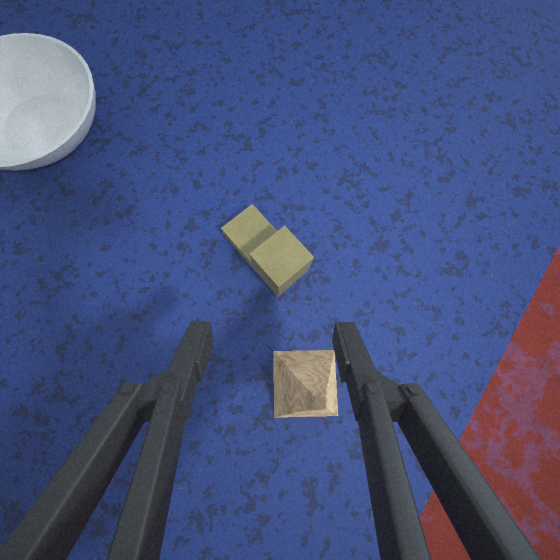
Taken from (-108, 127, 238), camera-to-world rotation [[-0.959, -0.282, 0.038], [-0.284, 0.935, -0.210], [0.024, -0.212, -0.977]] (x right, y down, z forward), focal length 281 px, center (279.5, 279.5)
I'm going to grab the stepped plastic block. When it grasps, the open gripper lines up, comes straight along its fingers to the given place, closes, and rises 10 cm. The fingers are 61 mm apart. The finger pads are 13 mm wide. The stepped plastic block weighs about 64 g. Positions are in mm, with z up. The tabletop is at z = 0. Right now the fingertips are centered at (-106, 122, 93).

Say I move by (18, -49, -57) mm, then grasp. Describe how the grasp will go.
A finger hits the stepped plastic block on the way in.

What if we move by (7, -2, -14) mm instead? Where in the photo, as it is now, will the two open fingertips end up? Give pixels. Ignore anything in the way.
(207, 325) and (317, 326)

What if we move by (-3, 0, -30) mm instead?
(227, 334) and (327, 334)

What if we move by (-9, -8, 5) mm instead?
(233, 319) and (357, 320)

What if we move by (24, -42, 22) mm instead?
(183, 225) and (314, 227)
